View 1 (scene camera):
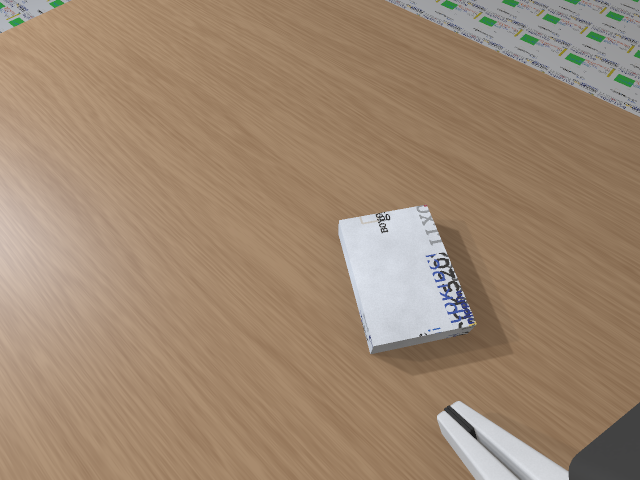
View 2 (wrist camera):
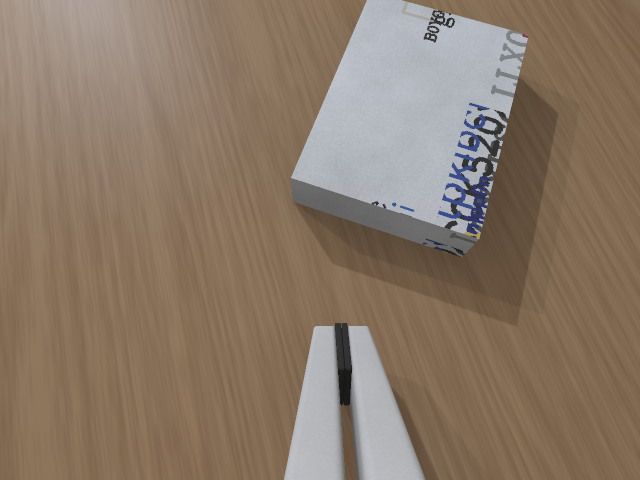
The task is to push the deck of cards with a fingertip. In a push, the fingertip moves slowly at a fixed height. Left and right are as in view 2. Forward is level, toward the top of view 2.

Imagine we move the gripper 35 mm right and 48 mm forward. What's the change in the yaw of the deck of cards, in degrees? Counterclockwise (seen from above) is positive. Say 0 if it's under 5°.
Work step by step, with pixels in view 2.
The push goes from (340, 340) to (431, 210).
In view 2, it goes mostly up.
The center of mass is at (413, 116).
The push's line passes right of the center of mass.
Pushing up, right of the center of mass, turns it counterclockwise.
Answer: 10
